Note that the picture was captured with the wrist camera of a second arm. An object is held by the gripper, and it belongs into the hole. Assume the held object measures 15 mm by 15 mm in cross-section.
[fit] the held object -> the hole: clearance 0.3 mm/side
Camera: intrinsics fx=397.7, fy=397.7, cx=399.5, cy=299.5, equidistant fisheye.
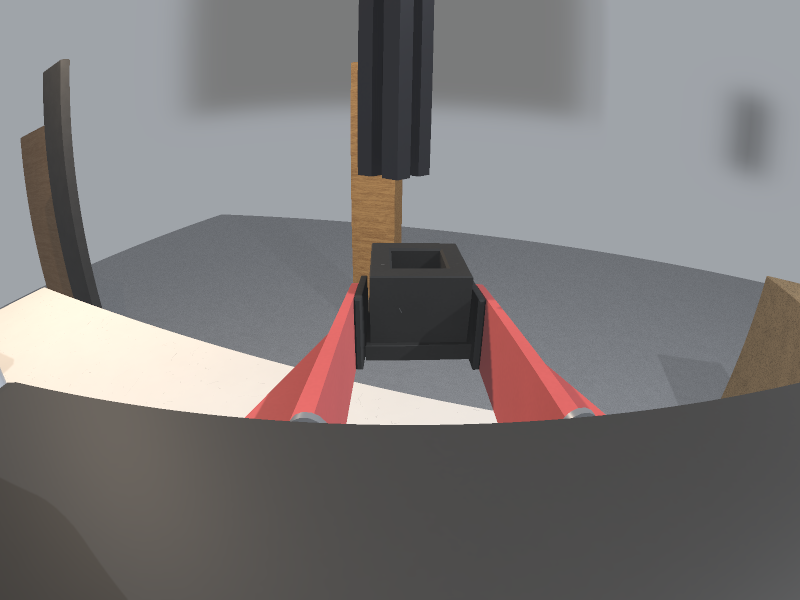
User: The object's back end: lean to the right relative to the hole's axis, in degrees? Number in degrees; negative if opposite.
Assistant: 0
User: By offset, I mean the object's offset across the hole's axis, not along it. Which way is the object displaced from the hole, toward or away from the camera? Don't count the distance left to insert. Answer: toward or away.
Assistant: away
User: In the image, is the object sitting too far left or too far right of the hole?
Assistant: Left
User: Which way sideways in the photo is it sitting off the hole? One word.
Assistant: left
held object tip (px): (393, 174)
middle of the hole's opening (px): (417, 257)
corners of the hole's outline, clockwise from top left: (391, 248), (440, 249), (447, 267), (392, 267)
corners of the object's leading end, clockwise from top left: (357, 174), (391, 169), (429, 174), (397, 180)
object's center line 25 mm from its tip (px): (395, 90)
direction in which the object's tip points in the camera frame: [-0.02, 0.89, 0.45]
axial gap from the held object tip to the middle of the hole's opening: 24 mm
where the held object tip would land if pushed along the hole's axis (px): (392, 250)
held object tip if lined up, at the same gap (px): (420, 178)
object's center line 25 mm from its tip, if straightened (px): (395, 90)
